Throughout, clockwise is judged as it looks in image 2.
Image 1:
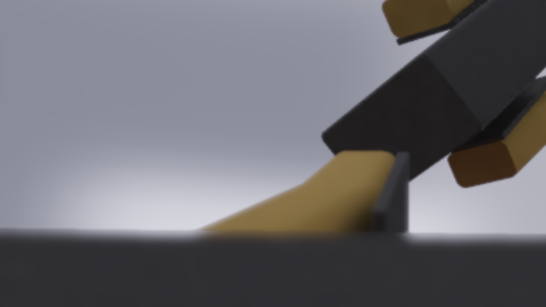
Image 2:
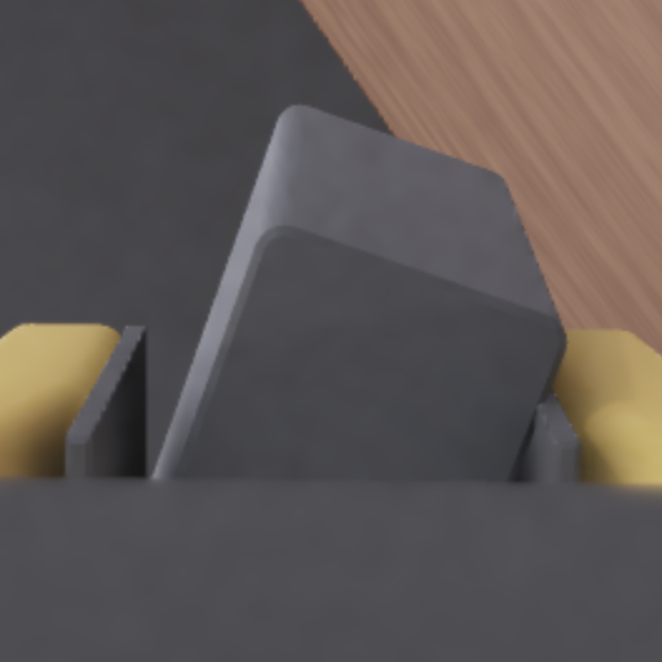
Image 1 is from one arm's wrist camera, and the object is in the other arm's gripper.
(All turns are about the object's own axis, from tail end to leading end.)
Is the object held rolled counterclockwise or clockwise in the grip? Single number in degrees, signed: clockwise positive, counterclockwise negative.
+19

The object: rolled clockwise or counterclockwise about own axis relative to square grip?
clockwise
